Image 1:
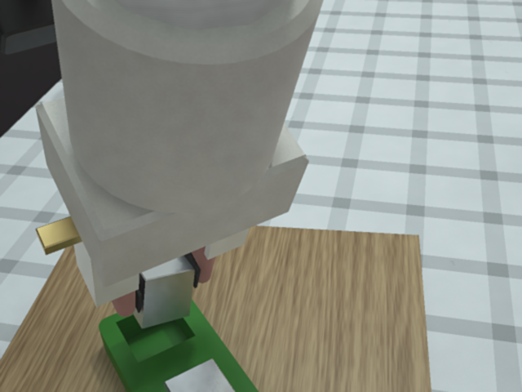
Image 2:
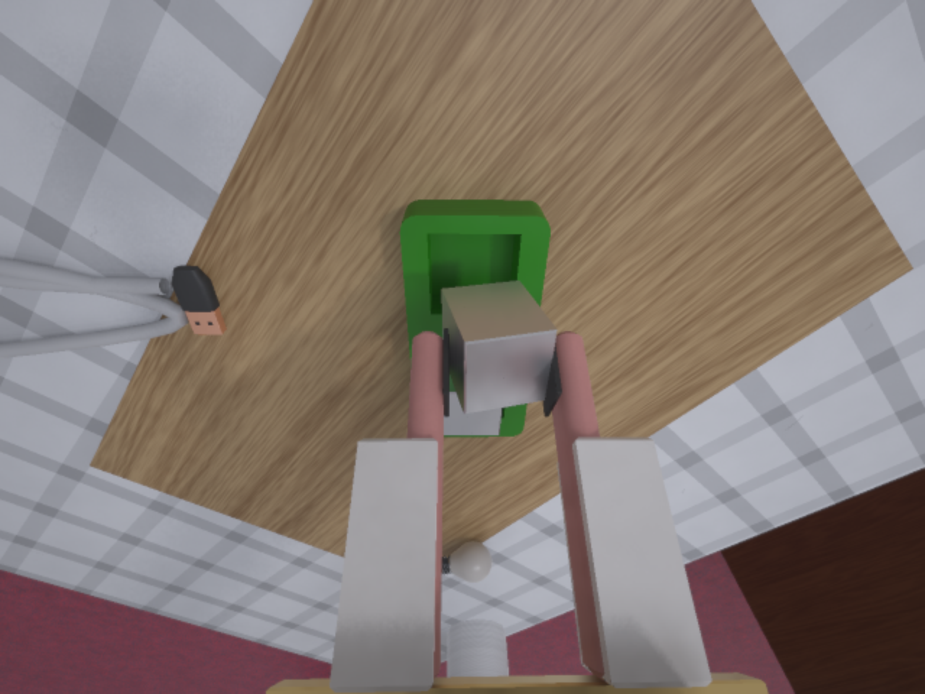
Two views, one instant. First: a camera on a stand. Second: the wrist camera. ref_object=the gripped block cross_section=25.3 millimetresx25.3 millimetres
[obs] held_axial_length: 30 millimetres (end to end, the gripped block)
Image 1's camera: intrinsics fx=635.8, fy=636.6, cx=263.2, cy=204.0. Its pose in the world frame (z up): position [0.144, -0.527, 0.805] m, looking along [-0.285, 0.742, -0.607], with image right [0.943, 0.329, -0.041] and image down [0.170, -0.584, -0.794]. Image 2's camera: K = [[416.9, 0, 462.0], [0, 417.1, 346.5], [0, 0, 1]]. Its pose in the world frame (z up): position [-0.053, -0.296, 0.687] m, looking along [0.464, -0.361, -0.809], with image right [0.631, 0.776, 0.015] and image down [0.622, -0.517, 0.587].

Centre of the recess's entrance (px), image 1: (155, 328)
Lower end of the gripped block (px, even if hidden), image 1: (155, 307)
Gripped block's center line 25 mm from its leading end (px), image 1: (159, 267)
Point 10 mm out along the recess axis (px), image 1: (152, 315)
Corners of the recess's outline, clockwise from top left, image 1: (115, 322), (170, 298), (195, 335), (138, 362)
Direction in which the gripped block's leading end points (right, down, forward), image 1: [-0.15, 0.85, 0.50]
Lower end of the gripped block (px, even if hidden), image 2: (479, 318)
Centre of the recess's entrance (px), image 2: (473, 276)
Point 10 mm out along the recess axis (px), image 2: (474, 289)
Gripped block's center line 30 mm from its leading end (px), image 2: (508, 374)
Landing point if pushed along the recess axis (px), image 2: (476, 289)
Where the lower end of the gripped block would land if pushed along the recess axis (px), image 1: (161, 333)
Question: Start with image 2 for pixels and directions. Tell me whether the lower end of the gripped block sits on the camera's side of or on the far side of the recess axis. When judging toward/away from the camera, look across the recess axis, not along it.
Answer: Far side
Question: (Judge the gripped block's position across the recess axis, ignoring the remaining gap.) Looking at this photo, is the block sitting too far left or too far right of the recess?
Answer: It's sitting too far right.
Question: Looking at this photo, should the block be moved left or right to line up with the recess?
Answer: It should be moved left.
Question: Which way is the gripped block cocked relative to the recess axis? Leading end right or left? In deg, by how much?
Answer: Left, 13 degrees
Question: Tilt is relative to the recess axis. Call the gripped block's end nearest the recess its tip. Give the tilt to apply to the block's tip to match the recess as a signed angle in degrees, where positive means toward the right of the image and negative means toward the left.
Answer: +13°
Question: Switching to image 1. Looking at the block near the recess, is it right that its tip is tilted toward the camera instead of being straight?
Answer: Yes
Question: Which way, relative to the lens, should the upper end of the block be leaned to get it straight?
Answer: Toward the lens
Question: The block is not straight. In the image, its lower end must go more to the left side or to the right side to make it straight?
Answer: right
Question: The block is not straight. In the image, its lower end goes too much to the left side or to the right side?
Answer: left
